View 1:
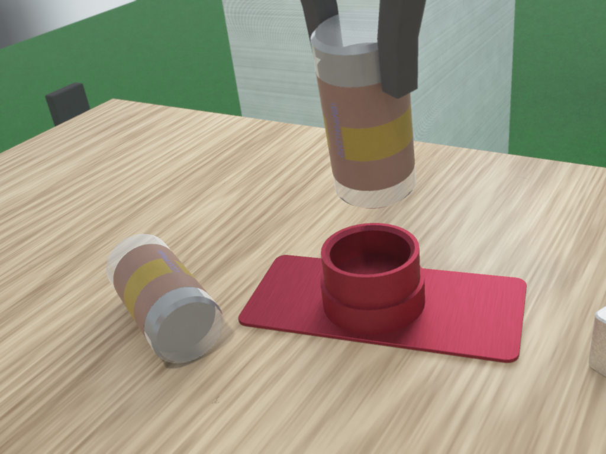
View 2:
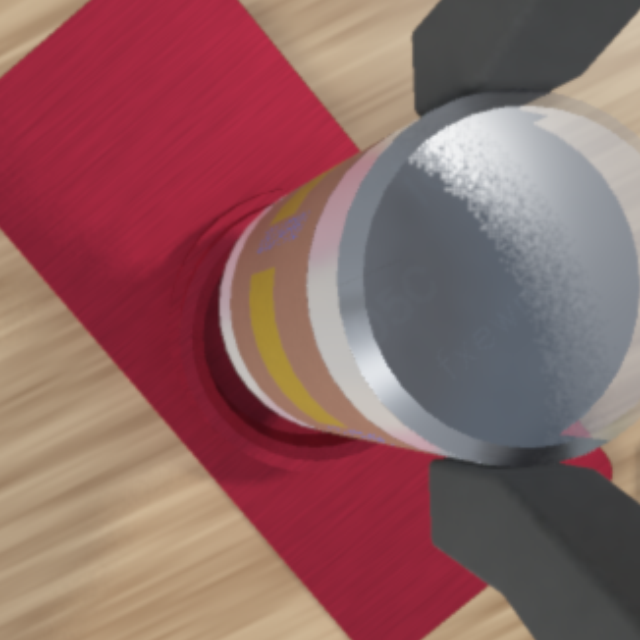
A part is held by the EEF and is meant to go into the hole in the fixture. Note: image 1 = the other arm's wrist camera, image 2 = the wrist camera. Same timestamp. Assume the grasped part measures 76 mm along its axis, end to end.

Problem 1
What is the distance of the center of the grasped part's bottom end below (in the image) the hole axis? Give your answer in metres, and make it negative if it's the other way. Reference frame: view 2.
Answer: -0.0079
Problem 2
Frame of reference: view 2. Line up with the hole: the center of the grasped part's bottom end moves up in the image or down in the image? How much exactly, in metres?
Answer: down, 0.0079 m
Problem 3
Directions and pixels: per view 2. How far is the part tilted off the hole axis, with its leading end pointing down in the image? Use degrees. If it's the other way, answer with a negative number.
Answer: 6.5
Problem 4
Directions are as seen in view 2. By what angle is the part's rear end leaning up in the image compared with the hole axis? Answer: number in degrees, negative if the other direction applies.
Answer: 6.5
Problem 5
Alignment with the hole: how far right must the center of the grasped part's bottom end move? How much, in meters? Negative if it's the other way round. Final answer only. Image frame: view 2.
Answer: 0.0005
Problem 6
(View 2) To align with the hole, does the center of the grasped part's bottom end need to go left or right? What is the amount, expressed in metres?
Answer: right, 0.0005 m
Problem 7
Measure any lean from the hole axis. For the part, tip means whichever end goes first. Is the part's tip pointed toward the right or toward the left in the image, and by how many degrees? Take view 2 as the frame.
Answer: Toward the left, 7.1°
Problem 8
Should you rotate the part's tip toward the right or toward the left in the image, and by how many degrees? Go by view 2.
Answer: Toward the right, 7.1°
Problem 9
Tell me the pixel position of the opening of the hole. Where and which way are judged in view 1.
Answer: [369, 248]
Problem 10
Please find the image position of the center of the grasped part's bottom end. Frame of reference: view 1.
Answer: [375, 185]
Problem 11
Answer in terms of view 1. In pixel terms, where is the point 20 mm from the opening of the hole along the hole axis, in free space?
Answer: [366, 212]
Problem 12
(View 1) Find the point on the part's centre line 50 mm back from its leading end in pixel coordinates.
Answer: [364, 87]
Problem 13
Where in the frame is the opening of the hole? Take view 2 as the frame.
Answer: [317, 336]
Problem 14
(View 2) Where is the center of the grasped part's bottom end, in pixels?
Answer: [339, 307]
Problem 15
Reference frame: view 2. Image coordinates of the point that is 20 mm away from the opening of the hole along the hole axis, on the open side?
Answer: [330, 349]
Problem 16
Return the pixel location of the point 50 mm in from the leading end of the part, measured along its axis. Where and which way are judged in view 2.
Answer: [445, 290]
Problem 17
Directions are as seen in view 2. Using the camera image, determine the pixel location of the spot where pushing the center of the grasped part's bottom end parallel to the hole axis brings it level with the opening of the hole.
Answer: [315, 291]
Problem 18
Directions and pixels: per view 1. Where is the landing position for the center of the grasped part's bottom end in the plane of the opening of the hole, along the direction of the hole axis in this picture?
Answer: [380, 254]
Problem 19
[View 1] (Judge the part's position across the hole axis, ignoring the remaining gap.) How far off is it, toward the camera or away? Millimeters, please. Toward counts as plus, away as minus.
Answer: +6.2 mm
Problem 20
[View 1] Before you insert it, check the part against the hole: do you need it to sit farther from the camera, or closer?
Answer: Farther
